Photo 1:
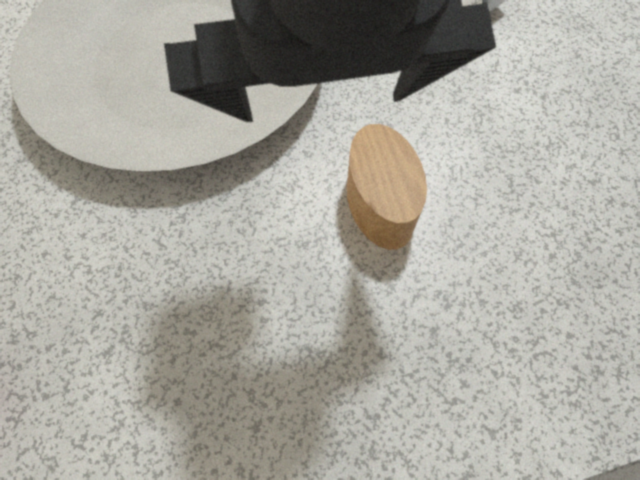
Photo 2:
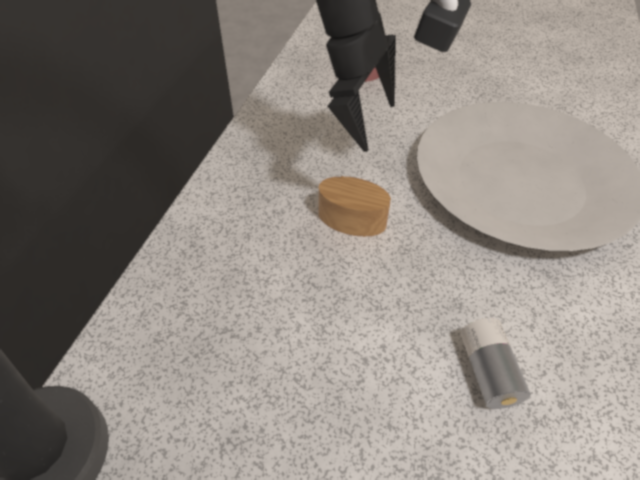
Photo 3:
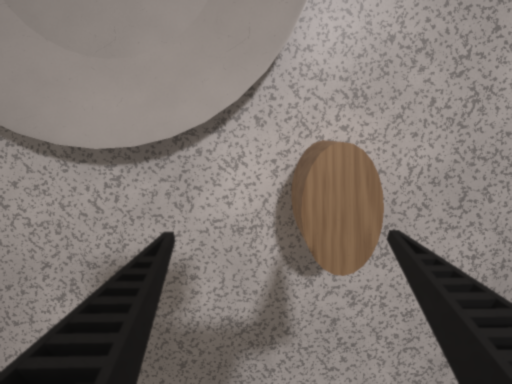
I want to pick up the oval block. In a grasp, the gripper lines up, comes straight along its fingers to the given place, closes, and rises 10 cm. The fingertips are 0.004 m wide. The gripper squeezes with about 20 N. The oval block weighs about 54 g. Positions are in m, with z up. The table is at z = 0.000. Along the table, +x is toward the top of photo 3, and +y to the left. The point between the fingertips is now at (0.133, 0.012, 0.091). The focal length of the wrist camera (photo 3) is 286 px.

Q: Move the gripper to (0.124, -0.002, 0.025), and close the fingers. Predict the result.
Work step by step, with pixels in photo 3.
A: Open fingertips: (231, 209) and (356, 208)
Their height above the table: 0.025 m
Way in: a finger hits the oval block at (363, 226).
Answer: A finger hits the oval block on the way in.

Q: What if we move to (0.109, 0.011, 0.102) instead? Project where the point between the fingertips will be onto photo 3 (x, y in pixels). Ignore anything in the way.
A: (290, 320)

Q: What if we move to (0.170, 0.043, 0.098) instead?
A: (175, 116)
